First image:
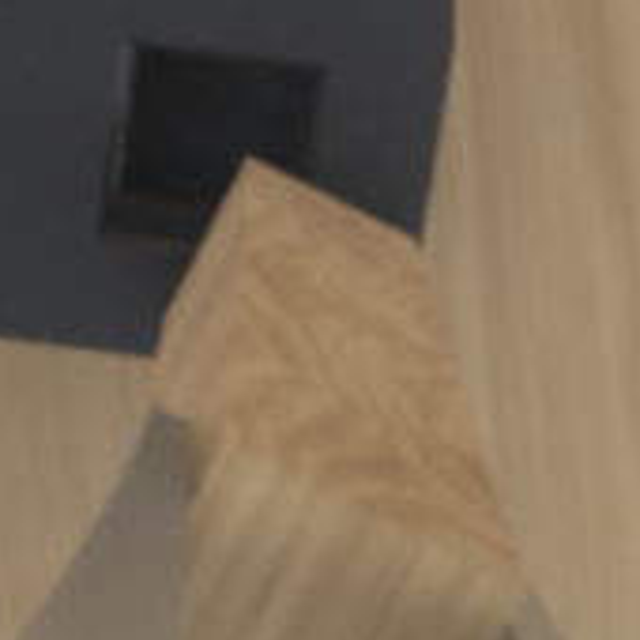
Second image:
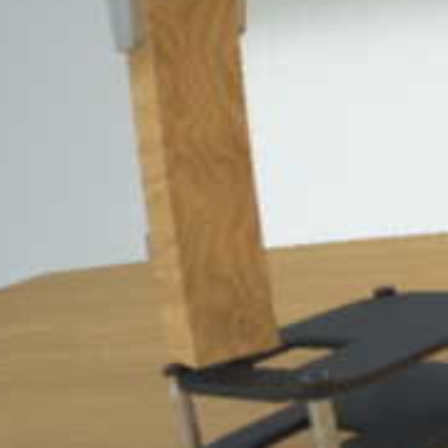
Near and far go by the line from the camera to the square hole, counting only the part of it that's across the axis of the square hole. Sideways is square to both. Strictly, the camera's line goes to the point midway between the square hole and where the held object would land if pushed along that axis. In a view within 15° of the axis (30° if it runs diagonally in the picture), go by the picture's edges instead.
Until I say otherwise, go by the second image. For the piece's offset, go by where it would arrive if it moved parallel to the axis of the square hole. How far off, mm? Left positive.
17 mm

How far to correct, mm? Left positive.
-17 mm

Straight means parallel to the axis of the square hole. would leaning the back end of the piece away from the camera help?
no

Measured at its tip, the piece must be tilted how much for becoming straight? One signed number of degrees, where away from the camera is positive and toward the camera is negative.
+2°
